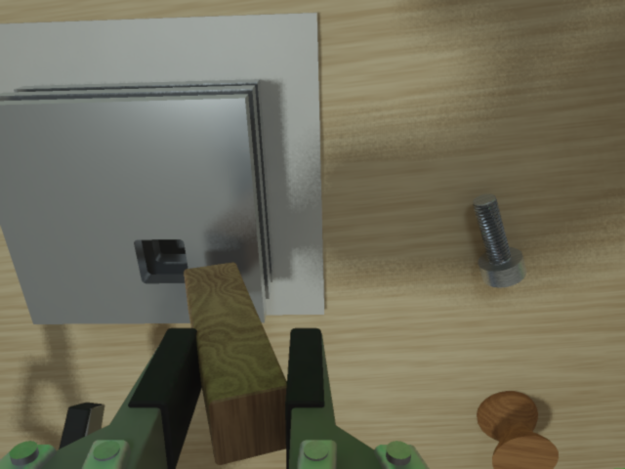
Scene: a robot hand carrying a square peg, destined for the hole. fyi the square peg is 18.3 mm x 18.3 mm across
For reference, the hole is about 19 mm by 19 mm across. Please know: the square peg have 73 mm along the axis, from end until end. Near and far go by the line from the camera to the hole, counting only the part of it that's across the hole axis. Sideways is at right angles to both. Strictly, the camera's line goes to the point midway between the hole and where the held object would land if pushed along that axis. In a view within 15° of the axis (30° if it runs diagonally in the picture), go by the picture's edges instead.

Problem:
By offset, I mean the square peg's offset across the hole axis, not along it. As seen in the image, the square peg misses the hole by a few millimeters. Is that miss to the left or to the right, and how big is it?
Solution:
To the right, 20 mm
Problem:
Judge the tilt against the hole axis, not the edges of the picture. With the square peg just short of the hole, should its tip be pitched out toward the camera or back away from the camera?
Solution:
Out toward the camera
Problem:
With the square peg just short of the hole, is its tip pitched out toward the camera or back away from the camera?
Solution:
Back away from the camera
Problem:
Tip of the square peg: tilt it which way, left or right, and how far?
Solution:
15° to the right
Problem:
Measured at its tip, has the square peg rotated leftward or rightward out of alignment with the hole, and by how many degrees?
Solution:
Leftward, 15°
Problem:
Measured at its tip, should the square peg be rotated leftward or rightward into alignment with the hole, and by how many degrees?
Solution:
Rightward, 15°
